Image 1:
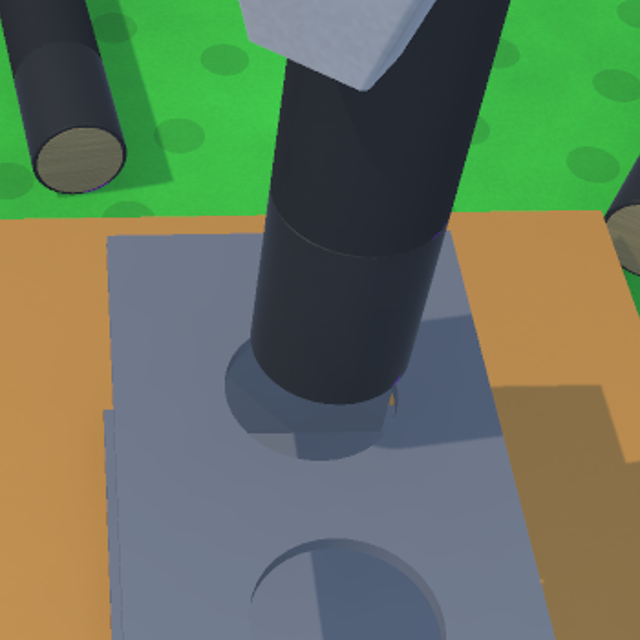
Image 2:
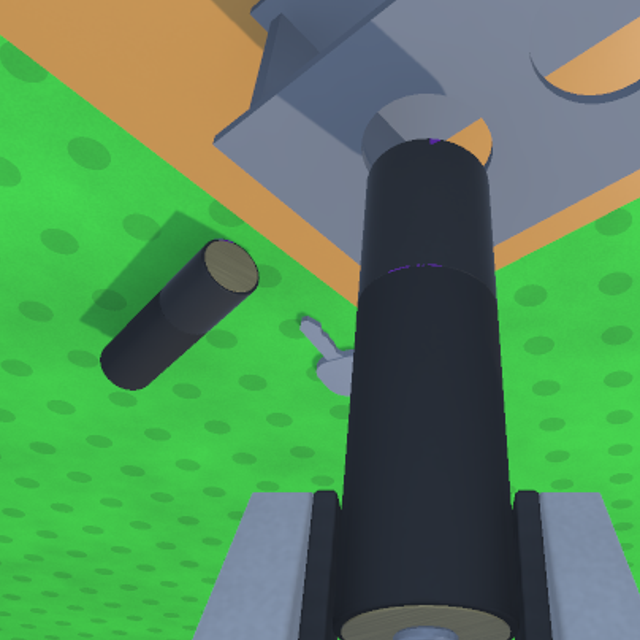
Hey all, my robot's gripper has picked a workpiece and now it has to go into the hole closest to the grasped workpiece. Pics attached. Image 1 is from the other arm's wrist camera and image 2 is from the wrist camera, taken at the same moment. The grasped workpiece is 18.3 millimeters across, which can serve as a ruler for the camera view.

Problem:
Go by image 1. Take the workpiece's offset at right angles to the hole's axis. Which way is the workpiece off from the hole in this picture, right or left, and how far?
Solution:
Right, 1.0 mm
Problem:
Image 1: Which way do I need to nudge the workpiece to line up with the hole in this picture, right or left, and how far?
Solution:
Left, 1.0 mm
